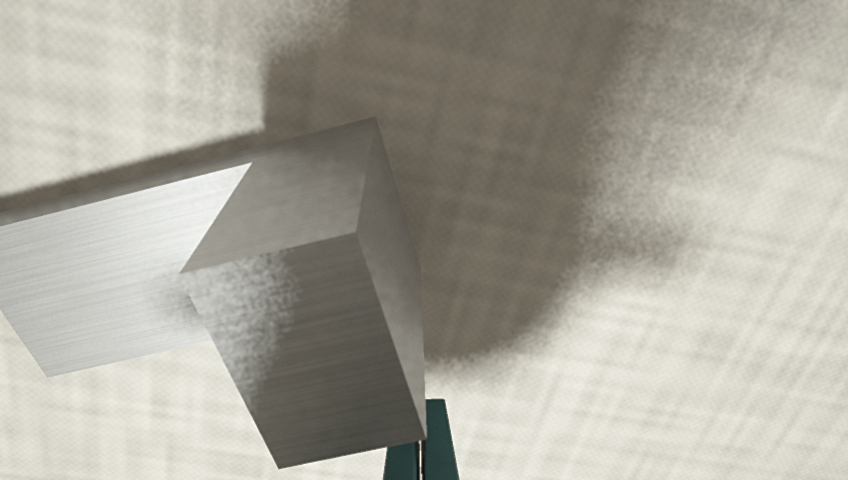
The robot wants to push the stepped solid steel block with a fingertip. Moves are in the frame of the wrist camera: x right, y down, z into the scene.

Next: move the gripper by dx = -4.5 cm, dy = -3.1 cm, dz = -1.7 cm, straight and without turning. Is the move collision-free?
No

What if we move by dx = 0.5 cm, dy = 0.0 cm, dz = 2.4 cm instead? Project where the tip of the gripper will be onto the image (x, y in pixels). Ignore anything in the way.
[439, 403]
